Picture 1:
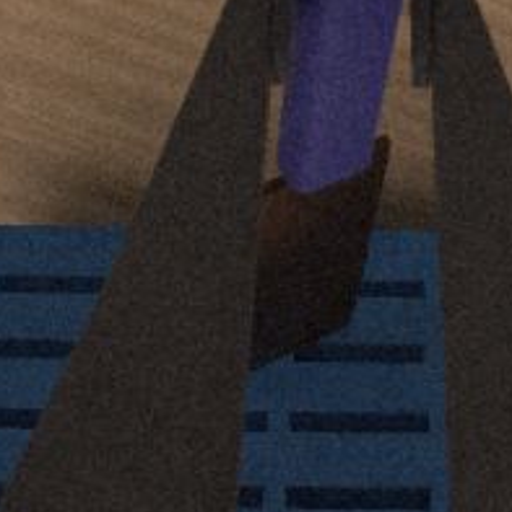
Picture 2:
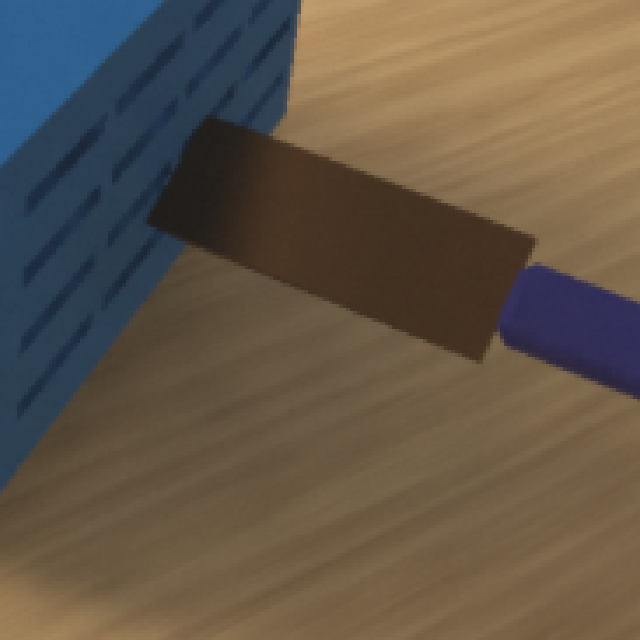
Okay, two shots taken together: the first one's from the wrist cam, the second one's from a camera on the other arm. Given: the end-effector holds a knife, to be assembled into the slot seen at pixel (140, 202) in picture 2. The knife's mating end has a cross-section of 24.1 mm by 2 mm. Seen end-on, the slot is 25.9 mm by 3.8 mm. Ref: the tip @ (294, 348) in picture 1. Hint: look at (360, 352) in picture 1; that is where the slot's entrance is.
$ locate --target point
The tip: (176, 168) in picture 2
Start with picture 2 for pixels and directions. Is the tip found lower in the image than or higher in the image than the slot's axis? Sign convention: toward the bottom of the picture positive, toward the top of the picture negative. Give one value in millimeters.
-7.7

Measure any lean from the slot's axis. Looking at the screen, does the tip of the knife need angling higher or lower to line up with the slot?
Lower

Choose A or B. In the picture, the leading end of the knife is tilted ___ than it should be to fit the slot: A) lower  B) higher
B

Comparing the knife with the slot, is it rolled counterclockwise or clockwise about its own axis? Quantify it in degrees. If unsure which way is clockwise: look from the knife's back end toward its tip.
Counterclockwise, 29°

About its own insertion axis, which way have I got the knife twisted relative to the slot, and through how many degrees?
Counterclockwise, through 29 degrees.

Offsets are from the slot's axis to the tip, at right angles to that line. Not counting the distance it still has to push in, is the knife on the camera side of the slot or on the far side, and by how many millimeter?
On the far side, 10.1 mm.

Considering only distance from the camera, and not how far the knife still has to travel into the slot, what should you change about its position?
Move it closer to the camera

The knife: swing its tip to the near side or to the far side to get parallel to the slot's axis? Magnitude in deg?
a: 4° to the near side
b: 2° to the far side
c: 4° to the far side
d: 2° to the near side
a
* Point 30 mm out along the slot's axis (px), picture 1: (362, 276)
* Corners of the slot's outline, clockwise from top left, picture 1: (293, 342), (426, 344), (427, 363), (292, 361)
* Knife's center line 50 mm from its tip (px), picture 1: (315, 211)
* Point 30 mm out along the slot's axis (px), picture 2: (301, 256)
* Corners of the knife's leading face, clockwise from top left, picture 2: (206, 114), (207, 117), (145, 223), (144, 221)
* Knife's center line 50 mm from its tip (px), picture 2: (432, 269)
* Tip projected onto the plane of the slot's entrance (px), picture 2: (170, 166)
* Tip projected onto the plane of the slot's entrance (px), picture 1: (294, 351)

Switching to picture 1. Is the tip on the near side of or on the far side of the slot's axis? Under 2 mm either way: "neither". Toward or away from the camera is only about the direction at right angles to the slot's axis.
neither
